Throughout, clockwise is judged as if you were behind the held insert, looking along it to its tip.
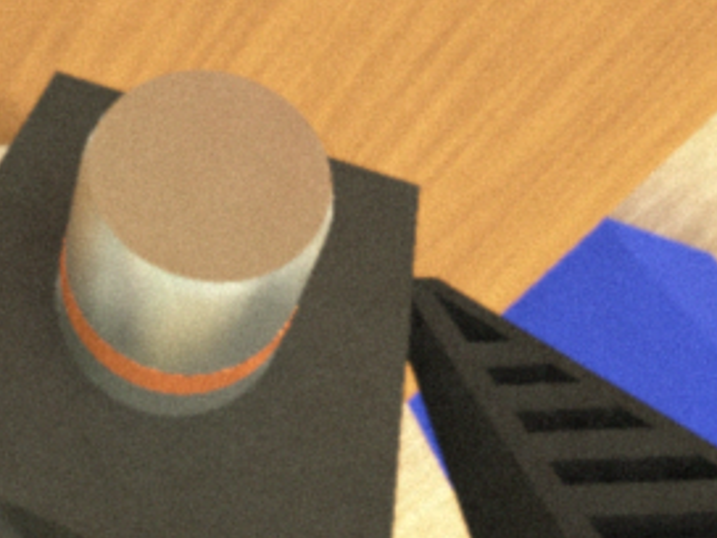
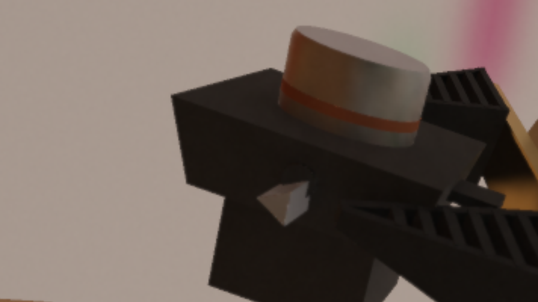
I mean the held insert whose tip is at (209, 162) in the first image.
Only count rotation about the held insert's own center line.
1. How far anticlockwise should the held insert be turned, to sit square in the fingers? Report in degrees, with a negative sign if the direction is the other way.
-26
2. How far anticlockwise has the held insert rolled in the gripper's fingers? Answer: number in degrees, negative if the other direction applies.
26
